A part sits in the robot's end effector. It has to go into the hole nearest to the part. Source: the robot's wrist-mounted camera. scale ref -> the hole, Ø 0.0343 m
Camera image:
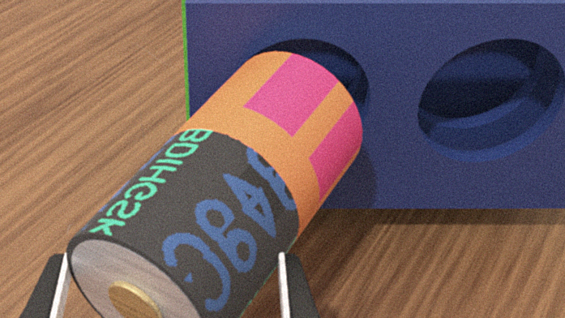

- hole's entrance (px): (298,104)
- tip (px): (295,116)
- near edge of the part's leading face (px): (286,51)
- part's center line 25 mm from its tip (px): (239,182)
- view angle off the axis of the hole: 33 degrees
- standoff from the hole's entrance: 8.7 mm
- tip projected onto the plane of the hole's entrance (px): (292,95)
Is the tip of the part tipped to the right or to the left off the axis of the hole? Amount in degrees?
right, 32 degrees
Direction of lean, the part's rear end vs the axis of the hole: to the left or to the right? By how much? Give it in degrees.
left, 32 degrees
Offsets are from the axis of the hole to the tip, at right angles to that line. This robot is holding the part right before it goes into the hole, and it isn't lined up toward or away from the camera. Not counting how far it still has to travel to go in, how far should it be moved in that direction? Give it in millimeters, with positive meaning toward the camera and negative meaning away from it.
-2.7 mm
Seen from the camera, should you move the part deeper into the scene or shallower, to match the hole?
Deeper
